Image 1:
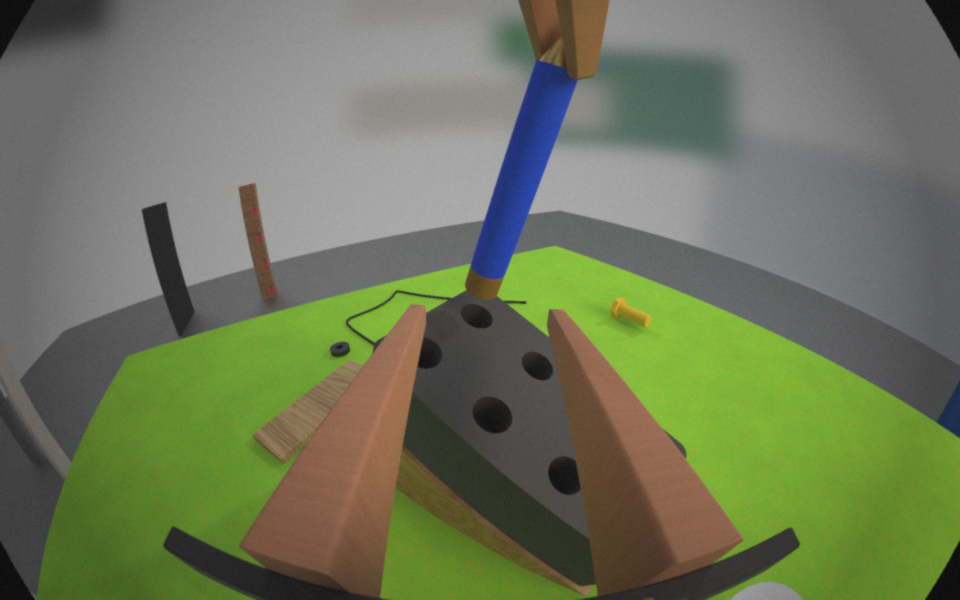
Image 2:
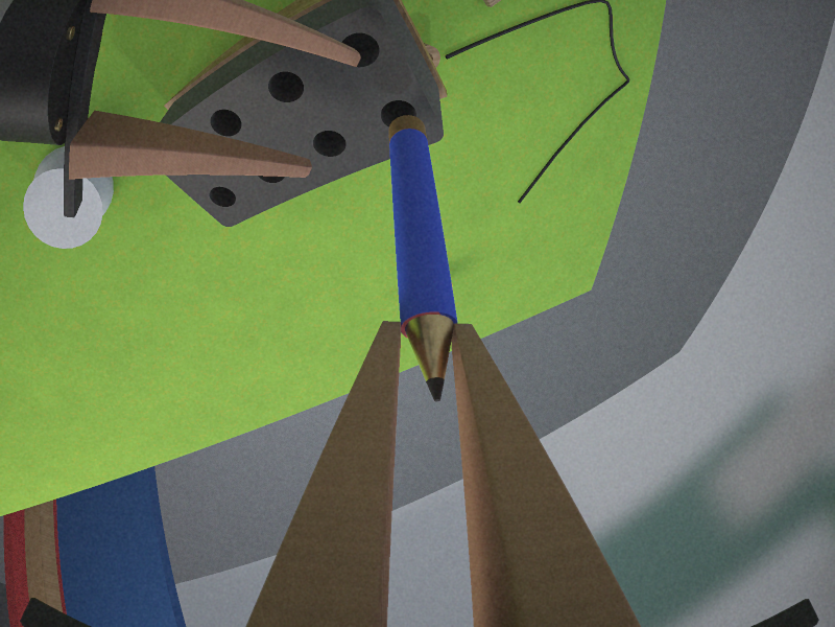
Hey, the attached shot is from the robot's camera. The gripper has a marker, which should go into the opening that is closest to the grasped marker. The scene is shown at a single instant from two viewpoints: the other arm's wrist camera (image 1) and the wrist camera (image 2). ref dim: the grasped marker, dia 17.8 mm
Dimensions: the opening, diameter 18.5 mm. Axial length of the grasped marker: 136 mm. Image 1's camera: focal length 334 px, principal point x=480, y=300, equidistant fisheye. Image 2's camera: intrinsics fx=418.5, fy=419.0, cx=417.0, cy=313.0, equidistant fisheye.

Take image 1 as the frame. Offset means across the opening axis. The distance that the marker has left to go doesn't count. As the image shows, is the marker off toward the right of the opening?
No
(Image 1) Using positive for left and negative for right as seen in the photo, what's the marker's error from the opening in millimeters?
+3.9 mm
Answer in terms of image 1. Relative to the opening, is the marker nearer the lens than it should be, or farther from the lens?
Farther
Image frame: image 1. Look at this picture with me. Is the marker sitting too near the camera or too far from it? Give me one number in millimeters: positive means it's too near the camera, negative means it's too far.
-2.2 mm
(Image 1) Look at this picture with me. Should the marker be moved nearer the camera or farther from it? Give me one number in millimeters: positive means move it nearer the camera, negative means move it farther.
+2.2 mm
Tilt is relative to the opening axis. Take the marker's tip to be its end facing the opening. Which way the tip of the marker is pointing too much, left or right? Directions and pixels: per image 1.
It points too much to the right.
